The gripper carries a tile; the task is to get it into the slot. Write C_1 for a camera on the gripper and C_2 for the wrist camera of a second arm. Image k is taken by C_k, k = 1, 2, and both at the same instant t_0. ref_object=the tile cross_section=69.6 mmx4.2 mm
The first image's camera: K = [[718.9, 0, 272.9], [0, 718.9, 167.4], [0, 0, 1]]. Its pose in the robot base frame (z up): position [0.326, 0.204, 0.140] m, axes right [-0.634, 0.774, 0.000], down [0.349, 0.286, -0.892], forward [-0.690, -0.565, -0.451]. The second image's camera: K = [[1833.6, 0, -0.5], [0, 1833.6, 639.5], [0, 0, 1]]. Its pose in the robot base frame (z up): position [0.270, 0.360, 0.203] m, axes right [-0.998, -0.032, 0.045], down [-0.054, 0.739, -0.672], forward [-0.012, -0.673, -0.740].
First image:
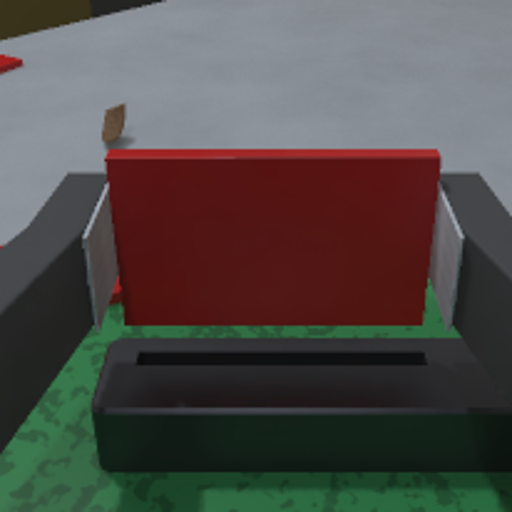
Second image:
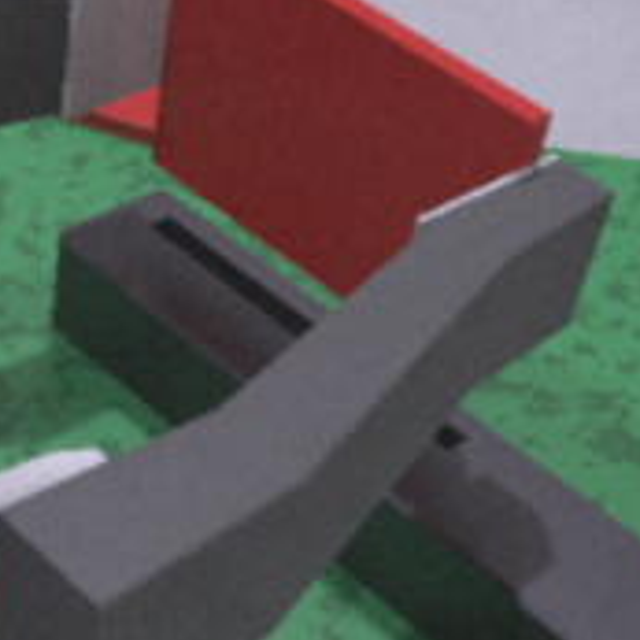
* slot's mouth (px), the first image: (281, 358)
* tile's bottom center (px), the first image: (273, 320)
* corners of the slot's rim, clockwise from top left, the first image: (138, 351), (423, 351), (427, 365), (135, 365)
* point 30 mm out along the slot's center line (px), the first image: (282, 254)
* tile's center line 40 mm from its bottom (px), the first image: (273, 169)
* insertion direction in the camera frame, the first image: [0.00, 0.89, 0.45]
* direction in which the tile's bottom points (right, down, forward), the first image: [0.00, 0.89, 0.45]
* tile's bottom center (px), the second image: (303, 261)
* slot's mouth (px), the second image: (299, 325)
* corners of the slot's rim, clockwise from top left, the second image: (147, 225), (169, 215), (470, 439), (448, 451)
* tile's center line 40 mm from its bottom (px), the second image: (350, 29)
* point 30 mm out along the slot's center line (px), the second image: (332, 166)
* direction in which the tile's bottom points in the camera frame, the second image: [-0.05, 0.67, 0.74]
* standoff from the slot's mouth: 12 mm
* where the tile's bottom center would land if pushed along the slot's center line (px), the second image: (291, 320)
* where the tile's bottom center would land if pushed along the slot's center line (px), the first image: (273, 358)

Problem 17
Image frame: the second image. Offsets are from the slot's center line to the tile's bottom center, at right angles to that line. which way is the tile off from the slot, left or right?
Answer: left

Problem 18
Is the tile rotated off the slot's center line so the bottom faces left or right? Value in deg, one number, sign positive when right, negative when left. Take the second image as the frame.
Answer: 0

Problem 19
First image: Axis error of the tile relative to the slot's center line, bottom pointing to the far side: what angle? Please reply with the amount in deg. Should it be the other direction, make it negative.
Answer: 0
